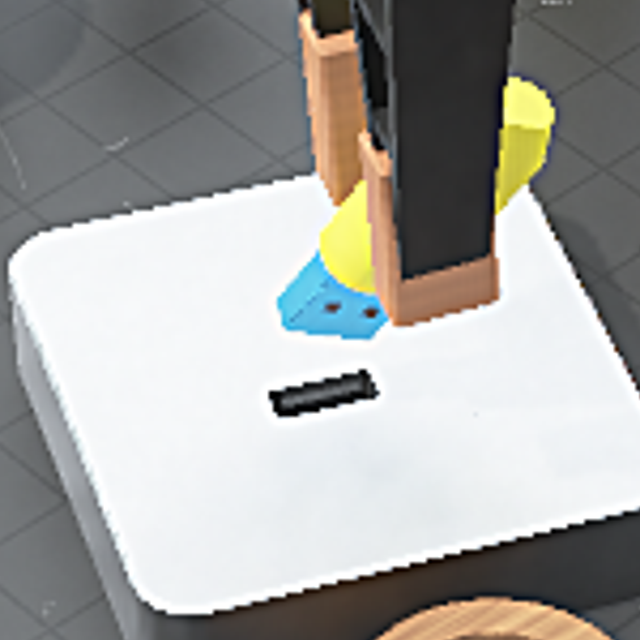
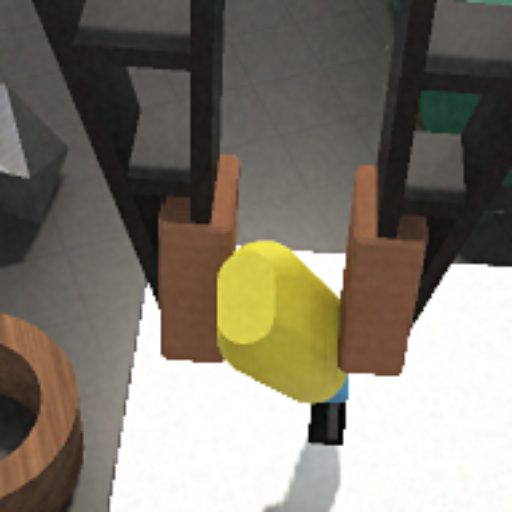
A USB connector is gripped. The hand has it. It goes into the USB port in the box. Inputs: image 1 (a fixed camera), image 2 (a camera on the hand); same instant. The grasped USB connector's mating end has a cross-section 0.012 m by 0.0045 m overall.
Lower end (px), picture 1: (322, 321)
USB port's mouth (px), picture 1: (323, 394)
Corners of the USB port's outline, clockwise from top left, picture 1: (265, 391), (368, 368), (381, 397), (278, 420)
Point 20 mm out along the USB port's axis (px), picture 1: (320, 266)
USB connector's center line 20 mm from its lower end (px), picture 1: (409, 221)
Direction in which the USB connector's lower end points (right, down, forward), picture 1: [-0.56, 0.53, 0.64]
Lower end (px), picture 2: (332, 359)
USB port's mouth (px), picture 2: (327, 407)
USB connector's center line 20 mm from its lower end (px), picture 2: (297, 333)
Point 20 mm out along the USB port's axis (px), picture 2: (339, 322)
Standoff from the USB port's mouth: 12 mm
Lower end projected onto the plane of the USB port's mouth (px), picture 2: (325, 406)
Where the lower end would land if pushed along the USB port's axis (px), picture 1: (324, 396)
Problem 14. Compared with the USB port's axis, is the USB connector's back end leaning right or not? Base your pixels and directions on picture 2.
No
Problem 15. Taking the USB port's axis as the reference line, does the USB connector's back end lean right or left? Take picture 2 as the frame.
Left
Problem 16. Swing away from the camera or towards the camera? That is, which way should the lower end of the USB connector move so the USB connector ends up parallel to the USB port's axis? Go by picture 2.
Towards
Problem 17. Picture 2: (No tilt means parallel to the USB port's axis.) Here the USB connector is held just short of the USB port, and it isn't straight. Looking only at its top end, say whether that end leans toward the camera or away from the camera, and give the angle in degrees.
Toward the camera, 29°
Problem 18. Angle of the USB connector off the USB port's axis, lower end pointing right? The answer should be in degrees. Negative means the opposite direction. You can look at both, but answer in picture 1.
-30
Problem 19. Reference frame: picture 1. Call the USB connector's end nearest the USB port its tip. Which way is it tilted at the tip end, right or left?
left
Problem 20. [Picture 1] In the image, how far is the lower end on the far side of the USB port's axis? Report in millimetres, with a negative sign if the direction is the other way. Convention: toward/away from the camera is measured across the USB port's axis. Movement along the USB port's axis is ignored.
0
